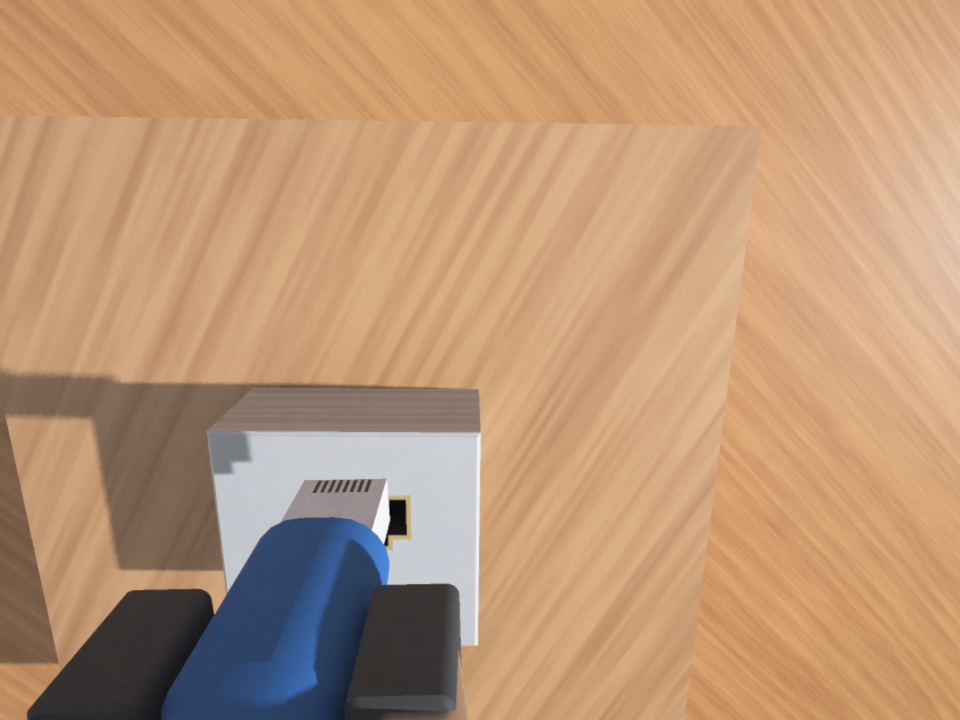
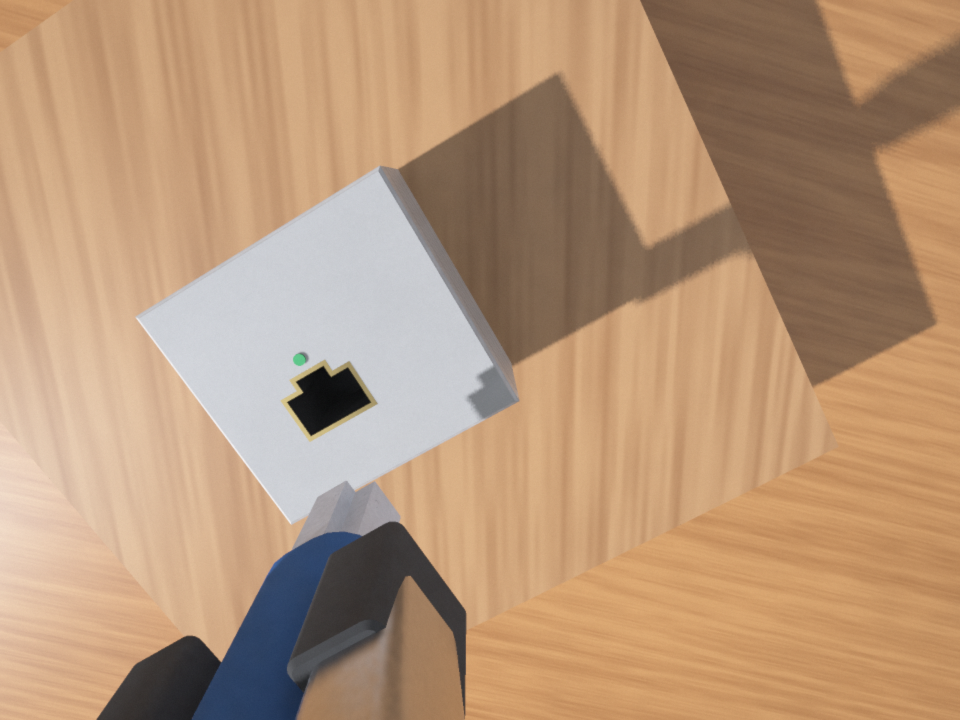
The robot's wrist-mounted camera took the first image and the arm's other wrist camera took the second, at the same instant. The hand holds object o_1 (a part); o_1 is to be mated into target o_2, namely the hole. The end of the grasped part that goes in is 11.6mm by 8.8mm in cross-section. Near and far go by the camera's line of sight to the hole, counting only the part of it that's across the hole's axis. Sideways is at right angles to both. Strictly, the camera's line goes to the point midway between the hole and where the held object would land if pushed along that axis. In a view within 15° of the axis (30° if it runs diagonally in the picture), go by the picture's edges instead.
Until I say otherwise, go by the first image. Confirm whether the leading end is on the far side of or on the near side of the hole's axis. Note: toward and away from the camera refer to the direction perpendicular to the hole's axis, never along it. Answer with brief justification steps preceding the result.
The first image: leading end at x=347, y=499, hole at x=372, y=517
The second image: leading end at x=354, y=517, hole at x=329, y=402
Let g be the gap along the axis, d the offset away from the first image's camera, and s the offset to the right in the first image
s ≈ -4.5 mm
In the first image it looks -1.5 mm out along the axis: 0.52 g + 0.85 d + 0.03 s = -1.5
In the second image it looks 12.0 mm out along the axis: 0.4 g - 0.64 d + 0.65 s = 12.0
Solving: g = 17.6 mm, d = -12.3 mm
Answer: near side

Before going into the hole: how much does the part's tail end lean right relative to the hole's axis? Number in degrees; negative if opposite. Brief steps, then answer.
Leading end at x=347, y=499
30 mm back along its center line: x=286, y=655
If it were straight, that would be at x=286, y=655
The difference has a component of 0.0 px left
At about 10.59 px/mm, that's 0.0 / 10.59 = 0.0 mm
Its tail end leans asin(0.0 / 30) = 0° that way
Answer: 0

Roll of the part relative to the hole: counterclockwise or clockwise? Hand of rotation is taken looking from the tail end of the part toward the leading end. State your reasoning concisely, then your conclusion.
Across its leading end, its midline runs from x=307, y=500 to x=388, y=498
Matched to the hole, that would run from x=306, y=499 to x=388, y=499
So it's rolled about 2° counterclockwise
Answer: counterclockwise

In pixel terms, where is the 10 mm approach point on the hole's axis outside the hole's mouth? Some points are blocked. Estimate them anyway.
x=362, y=550

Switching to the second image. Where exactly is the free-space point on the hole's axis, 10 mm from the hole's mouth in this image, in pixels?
x=314, y=424

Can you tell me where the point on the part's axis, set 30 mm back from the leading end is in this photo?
x=297, y=678

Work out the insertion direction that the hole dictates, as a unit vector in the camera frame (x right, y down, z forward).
[-0.01, -0.28, 0.96]

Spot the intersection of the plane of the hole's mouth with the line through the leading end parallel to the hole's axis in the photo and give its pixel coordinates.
x=373, y=463

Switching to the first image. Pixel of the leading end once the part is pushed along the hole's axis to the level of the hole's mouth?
x=367, y=448
